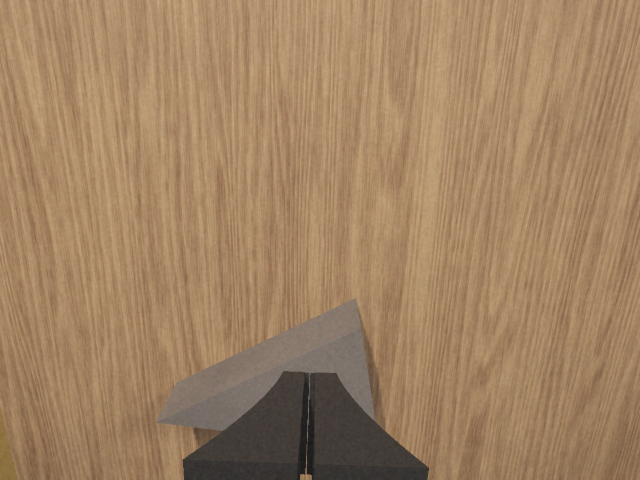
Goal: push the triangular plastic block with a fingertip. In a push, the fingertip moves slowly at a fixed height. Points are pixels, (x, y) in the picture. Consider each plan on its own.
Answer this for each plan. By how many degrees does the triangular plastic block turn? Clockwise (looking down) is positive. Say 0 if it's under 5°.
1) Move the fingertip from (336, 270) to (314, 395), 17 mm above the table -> 37
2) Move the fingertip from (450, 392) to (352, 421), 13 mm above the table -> 21
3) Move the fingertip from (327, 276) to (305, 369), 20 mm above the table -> 26
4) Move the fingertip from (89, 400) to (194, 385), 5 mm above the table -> 0
